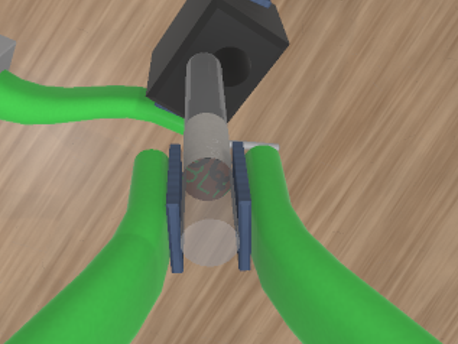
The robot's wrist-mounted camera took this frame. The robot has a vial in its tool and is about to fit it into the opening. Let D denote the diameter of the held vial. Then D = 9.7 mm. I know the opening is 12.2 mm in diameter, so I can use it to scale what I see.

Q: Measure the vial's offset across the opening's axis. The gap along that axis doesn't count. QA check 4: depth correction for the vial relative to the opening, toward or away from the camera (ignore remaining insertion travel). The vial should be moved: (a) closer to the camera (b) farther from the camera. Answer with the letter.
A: b
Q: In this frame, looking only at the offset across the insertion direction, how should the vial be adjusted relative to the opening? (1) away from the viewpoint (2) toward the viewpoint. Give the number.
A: 1
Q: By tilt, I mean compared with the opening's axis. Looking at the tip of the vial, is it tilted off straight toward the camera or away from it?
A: Away
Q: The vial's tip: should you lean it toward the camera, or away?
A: toward
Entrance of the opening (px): (229, 67)
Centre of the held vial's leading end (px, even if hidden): (203, 67)
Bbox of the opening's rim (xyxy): [207, 46, 251, 86]
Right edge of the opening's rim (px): (251, 65)
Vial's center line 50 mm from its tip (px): (206, 158)
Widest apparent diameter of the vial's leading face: 31 px
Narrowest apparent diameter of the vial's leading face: 29 px
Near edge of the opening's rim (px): (228, 46)
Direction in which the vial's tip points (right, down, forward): [-0.01, -0.48, 0.88]
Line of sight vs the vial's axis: 21°
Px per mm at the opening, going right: 3.5
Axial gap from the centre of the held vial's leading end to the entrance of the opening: 2.7 mm
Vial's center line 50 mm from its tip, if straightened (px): (207, 167)
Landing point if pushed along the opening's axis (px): (203, 64)
